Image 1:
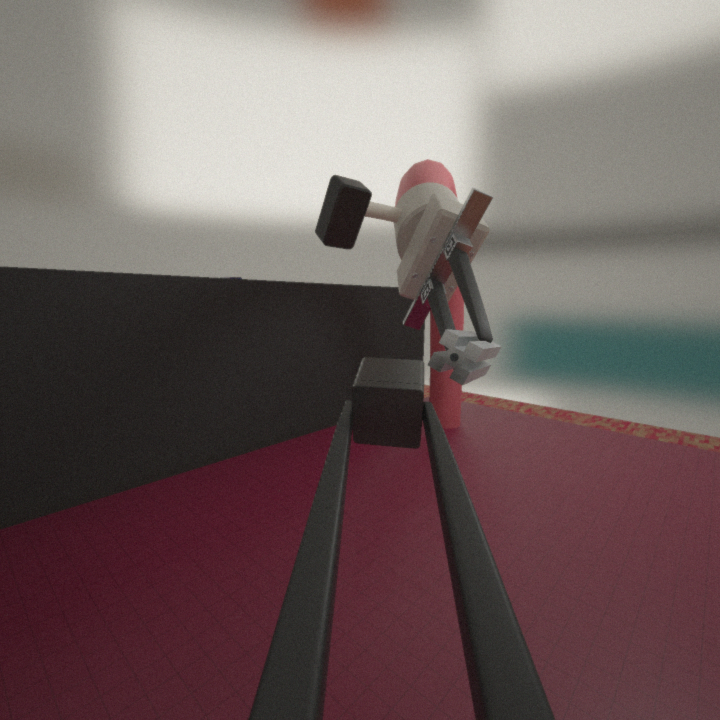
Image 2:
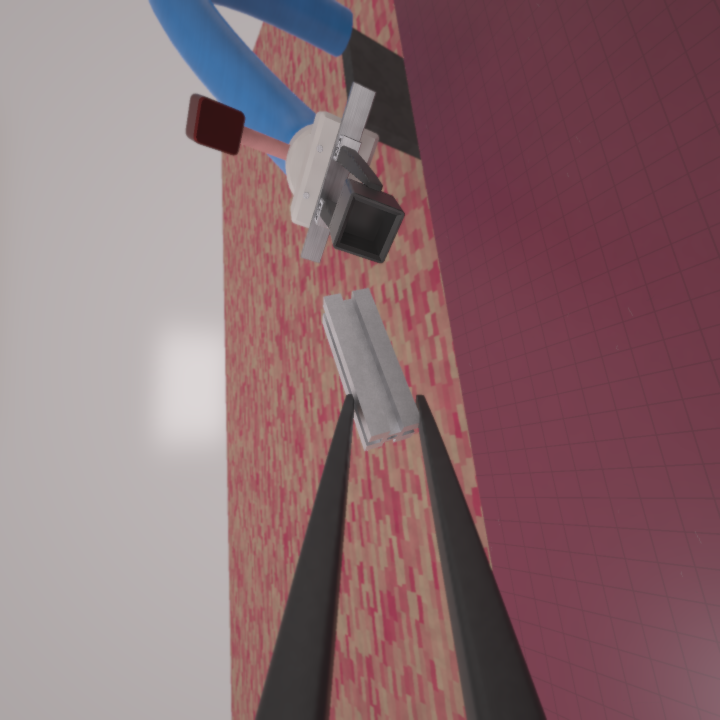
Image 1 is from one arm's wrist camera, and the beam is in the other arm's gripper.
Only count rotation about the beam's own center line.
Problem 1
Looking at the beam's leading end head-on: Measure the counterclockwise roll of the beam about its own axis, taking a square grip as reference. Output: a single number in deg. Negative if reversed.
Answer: 8
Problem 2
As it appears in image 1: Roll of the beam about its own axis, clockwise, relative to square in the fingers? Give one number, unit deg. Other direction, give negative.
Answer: -8
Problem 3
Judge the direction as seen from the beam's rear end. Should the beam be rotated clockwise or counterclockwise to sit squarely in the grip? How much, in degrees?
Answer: 8° counterclockwise
